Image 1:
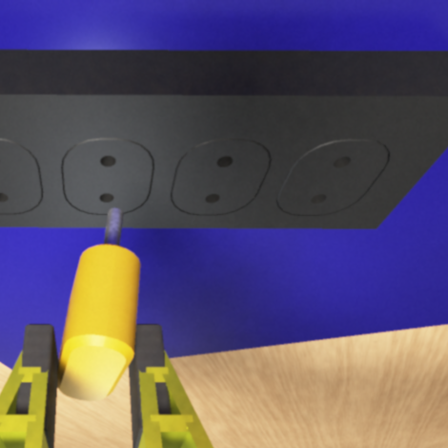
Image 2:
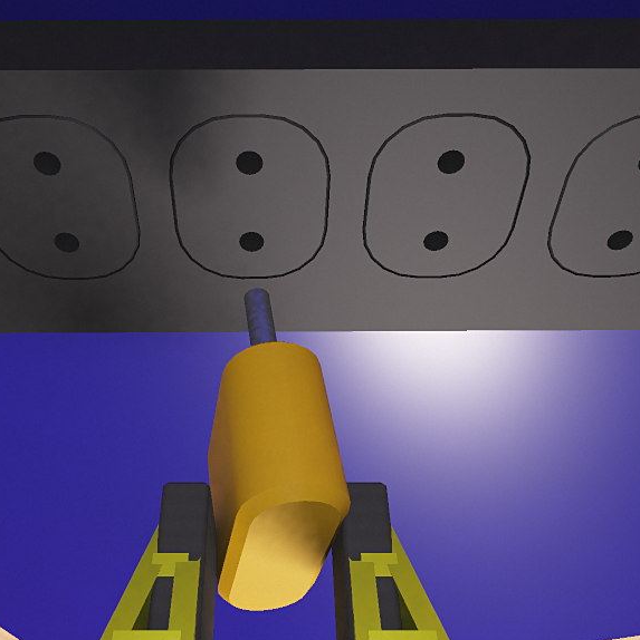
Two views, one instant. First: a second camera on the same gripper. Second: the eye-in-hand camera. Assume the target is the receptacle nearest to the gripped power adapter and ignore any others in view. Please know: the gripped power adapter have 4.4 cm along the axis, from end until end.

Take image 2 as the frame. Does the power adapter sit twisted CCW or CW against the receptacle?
It sits twisted 9° CW.

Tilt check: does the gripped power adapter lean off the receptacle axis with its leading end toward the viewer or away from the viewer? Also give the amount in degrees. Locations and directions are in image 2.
4° toward

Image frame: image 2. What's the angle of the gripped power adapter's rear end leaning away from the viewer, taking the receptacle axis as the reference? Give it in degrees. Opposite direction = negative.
4

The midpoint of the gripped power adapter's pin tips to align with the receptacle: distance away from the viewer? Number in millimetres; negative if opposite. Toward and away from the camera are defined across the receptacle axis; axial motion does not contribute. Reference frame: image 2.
-8.5

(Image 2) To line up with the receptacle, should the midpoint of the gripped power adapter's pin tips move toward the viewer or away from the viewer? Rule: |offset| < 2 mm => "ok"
Toward

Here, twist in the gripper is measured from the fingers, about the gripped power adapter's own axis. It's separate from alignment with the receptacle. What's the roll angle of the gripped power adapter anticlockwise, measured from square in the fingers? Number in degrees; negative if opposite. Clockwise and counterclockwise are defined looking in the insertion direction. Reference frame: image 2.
-10

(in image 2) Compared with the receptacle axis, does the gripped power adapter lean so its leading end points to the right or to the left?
Left

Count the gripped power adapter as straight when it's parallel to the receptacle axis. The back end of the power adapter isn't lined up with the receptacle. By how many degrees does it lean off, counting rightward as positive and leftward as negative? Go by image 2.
+7°

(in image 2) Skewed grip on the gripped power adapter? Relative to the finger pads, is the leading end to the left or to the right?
Left

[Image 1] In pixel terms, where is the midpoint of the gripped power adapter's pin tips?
[109, 232]

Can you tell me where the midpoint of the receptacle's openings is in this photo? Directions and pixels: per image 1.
[107, 180]

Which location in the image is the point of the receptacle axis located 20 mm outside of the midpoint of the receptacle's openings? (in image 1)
[108, 226]

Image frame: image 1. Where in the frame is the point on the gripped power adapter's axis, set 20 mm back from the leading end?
[101, 289]

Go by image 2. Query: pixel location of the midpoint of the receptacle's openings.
[250, 204]

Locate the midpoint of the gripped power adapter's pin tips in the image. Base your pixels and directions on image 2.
[248, 332]

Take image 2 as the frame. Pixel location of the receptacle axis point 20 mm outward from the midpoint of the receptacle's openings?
[248, 266]

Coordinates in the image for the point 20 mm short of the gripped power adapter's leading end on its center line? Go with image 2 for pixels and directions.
[261, 421]

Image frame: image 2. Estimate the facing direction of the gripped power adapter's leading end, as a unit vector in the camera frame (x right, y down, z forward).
[-0.13, -0.74, 0.66]

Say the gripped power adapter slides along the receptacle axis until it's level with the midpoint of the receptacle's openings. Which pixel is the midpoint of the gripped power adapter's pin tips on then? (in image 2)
[251, 238]

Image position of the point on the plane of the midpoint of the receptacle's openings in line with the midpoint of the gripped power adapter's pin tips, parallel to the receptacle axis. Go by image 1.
[108, 163]
